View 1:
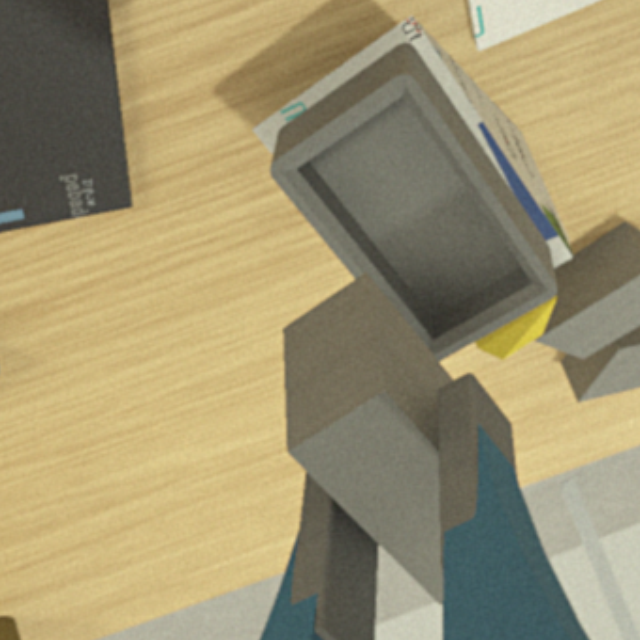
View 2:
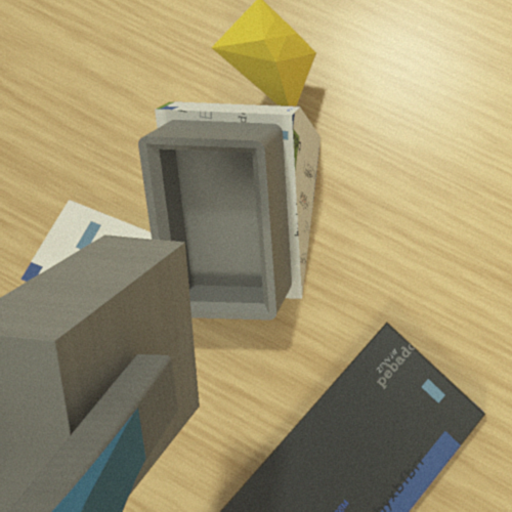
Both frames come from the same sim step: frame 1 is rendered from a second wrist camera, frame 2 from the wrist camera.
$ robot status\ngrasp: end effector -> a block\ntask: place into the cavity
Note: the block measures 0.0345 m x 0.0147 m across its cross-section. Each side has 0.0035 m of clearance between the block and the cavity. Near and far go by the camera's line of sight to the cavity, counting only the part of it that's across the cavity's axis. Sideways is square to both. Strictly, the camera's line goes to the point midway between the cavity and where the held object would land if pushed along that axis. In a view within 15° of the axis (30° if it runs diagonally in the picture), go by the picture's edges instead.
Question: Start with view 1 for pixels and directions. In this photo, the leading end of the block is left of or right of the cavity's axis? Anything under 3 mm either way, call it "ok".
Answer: Left

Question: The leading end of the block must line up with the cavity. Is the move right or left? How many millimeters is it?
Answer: Right, 3.8 mm

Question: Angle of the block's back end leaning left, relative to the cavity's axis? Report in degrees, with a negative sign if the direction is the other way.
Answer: -6.4

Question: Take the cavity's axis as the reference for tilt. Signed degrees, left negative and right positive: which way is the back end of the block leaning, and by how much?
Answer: +6.4°

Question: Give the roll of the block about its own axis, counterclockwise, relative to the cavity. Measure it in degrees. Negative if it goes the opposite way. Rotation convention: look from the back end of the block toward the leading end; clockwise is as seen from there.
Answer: -0.6

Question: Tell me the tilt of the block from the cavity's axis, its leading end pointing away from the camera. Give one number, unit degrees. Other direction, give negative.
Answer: 2.0

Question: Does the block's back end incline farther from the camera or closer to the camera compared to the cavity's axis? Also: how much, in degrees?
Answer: Closer, 2.0°

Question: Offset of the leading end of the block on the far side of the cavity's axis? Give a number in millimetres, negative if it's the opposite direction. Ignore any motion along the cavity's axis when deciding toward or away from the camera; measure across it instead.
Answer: 4.0

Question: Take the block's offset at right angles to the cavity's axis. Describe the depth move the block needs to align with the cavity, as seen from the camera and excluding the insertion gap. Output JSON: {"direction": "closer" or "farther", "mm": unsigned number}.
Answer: {"direction": "closer", "mm": 4.0}
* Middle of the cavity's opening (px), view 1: [419, 233]
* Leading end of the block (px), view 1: [393, 380]
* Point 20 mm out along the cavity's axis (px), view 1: [419, 293]
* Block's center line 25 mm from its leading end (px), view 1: [410, 485]
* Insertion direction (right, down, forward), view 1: [0.01, -0.66, 0.75]
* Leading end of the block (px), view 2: [154, 323]
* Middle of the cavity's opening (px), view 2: [210, 233]
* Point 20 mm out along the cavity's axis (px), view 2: [172, 275]
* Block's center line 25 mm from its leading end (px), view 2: [48, 420]
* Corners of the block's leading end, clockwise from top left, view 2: [105, 234], [185, 242], [199, 406], [126, 397]
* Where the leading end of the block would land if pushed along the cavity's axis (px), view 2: [233, 230]
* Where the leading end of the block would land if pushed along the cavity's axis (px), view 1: [396, 253]

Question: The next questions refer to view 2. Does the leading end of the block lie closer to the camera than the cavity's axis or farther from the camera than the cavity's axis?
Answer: Closer

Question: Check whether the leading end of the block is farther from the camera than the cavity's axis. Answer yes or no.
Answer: No
